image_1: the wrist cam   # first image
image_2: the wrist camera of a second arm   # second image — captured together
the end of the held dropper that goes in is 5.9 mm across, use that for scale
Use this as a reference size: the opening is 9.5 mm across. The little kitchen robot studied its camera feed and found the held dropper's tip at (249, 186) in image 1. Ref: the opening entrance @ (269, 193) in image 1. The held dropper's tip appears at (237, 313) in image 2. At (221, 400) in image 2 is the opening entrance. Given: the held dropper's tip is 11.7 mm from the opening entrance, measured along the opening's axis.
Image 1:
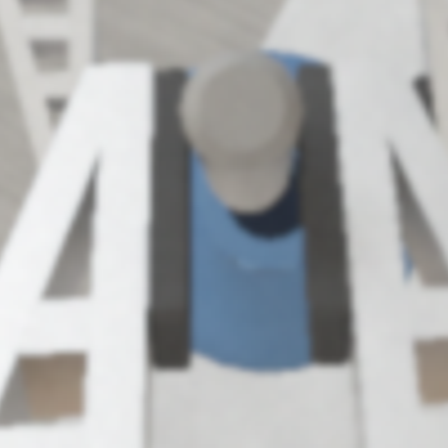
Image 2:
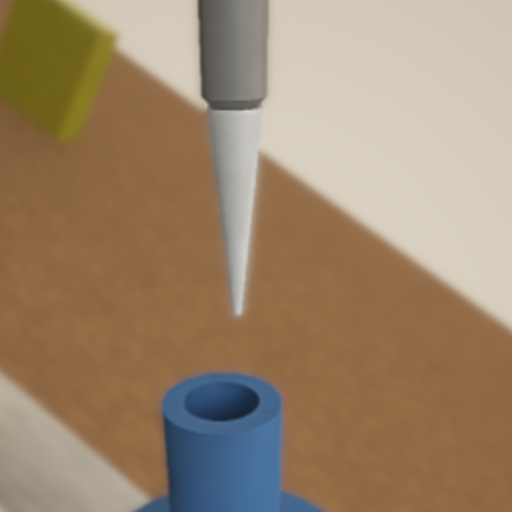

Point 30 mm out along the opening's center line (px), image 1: (273, 173)
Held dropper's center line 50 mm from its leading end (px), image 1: (244, 140)
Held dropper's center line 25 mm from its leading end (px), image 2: (234, 81)
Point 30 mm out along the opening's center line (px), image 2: (213, 152)
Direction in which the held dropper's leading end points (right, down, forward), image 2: [0.02, 0.87, 0.48]
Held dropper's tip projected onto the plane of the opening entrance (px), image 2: (238, 400)
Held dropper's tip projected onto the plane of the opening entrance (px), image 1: (249, 193)
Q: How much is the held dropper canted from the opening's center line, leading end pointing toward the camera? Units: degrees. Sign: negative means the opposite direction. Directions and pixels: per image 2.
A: 0
